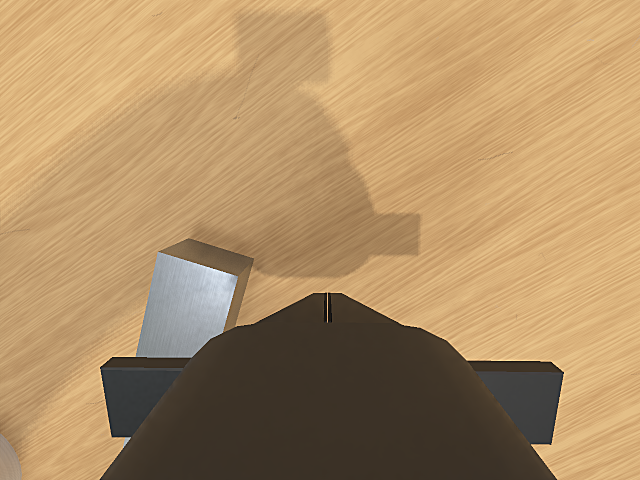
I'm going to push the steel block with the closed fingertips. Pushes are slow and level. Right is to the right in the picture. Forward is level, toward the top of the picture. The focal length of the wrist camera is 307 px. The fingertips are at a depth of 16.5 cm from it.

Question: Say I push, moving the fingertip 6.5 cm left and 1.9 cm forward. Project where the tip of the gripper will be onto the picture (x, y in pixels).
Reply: (204, 260)

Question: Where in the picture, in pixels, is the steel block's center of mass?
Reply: (197, 309)

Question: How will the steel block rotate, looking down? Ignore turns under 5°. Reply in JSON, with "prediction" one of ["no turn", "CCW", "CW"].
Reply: {"prediction": "CCW"}

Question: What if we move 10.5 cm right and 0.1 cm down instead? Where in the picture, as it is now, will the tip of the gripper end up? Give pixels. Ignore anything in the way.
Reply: (525, 297)

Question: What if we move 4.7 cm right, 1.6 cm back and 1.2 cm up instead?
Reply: (421, 336)

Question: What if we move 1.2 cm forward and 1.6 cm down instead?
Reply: (327, 265)
